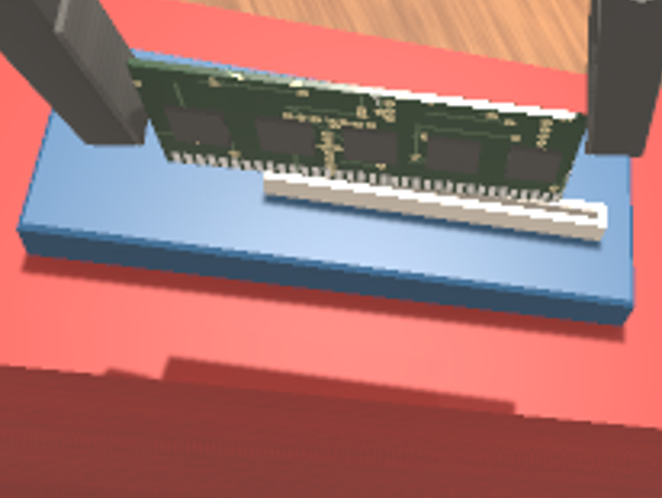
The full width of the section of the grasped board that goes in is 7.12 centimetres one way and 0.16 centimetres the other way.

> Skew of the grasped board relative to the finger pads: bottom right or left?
left

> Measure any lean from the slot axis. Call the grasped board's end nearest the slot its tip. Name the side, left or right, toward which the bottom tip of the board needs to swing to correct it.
left

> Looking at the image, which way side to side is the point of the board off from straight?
Right

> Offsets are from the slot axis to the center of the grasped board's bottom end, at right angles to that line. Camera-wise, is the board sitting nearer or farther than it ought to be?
nearer

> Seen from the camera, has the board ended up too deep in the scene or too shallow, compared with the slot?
Too shallow

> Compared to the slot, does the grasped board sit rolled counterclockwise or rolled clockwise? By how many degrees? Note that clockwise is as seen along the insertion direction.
counterclockwise, 0.2 deg

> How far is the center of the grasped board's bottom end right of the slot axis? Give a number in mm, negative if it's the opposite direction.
-15

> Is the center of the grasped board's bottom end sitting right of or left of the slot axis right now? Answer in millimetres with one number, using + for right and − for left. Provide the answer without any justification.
-15

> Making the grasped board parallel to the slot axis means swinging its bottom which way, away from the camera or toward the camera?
toward
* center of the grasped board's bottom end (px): [370, 179]
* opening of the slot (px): [443, 191]
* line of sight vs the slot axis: 35.3 deg
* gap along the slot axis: 29 mm
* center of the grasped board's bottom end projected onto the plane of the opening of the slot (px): [361, 258]
